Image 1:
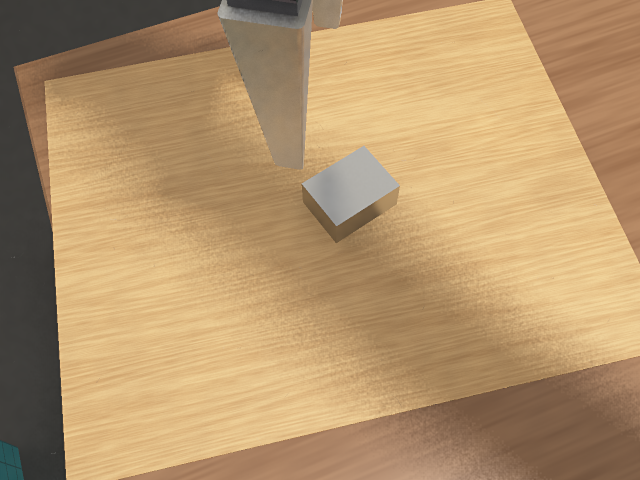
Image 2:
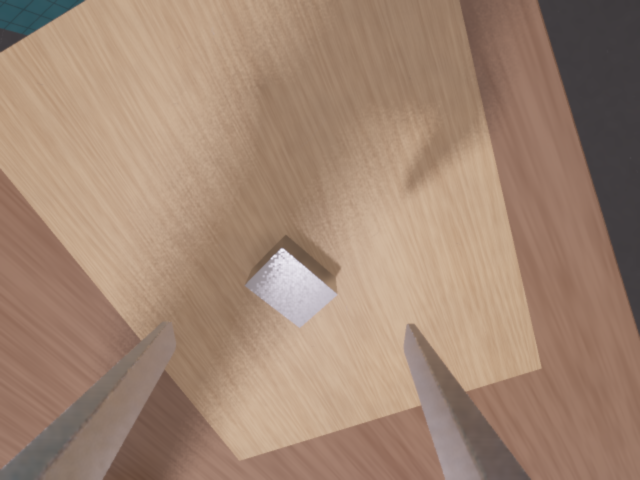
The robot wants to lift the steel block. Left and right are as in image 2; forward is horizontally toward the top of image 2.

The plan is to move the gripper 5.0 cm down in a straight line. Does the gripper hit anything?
No.
